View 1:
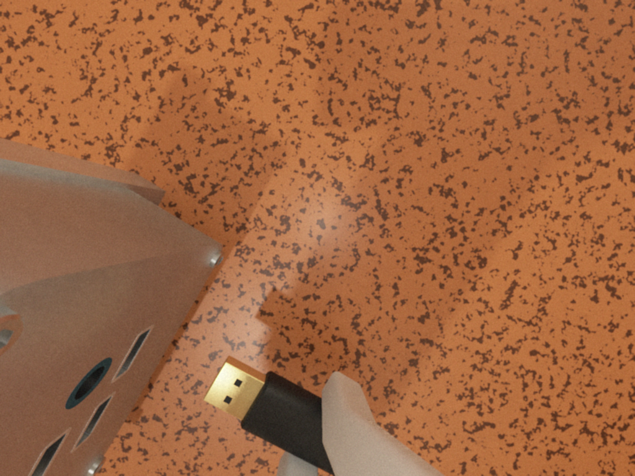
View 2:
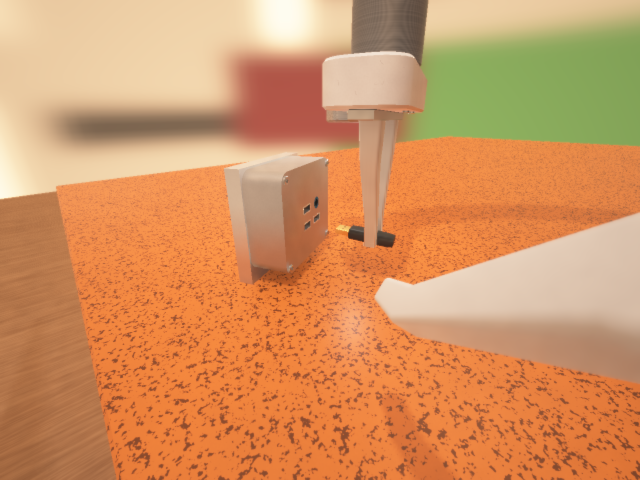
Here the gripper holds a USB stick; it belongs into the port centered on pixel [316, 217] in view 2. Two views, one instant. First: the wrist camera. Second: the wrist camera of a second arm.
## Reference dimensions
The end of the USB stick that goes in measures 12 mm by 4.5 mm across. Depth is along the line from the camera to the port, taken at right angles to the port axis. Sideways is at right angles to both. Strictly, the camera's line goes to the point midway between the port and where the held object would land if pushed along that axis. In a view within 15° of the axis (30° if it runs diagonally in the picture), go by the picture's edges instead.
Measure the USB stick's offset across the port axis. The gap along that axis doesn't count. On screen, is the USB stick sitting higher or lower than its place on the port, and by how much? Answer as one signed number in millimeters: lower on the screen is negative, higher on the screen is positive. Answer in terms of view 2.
-7.4 mm
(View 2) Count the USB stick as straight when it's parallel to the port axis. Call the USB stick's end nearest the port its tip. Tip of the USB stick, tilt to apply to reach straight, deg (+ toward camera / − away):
-2°
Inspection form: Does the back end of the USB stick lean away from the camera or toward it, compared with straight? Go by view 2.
The back end leans 2° away from the camera.
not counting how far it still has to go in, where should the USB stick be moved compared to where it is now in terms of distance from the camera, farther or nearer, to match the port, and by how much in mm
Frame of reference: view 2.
nearer, 3.5 mm
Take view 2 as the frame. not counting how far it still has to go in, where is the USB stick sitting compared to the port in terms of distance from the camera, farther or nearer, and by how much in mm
farther, 3.5 mm
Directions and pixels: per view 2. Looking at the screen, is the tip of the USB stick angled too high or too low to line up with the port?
Too high
